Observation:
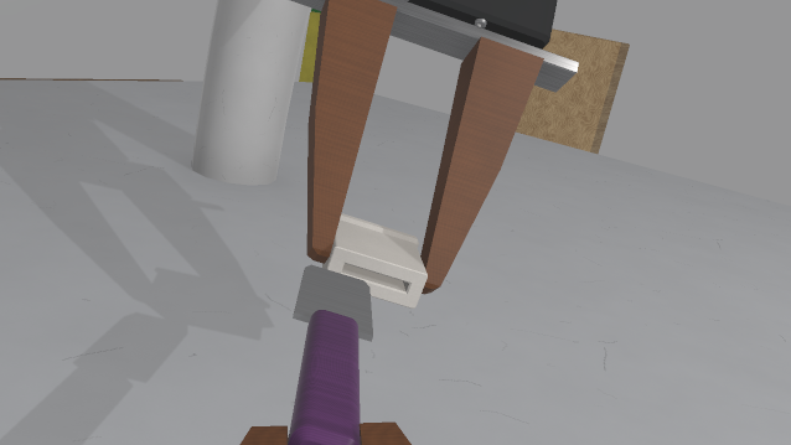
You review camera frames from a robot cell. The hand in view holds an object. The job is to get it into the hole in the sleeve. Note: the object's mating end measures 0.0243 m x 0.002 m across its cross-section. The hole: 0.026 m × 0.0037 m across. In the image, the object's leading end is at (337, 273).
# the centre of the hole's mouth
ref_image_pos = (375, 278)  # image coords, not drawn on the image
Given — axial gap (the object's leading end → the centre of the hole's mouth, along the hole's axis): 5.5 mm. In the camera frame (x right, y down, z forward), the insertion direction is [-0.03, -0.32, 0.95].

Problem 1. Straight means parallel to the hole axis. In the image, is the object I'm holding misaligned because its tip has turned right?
Yes
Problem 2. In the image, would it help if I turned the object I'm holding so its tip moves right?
No
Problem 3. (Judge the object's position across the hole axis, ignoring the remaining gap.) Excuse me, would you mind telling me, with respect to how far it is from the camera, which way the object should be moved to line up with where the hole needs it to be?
Farther from the camera
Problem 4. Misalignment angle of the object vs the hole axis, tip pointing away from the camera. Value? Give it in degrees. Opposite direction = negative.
6
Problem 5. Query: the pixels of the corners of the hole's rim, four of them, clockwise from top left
(344, 264), (409, 283), (406, 292), (341, 272)
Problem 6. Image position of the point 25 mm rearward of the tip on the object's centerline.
(335, 293)
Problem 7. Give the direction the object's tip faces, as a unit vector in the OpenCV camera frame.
[0.02, -0.23, 0.97]
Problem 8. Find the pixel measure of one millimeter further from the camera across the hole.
2.5
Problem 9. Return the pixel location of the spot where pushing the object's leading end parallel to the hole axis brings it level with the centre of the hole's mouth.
(336, 268)
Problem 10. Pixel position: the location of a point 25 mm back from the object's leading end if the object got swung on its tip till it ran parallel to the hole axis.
(339, 299)
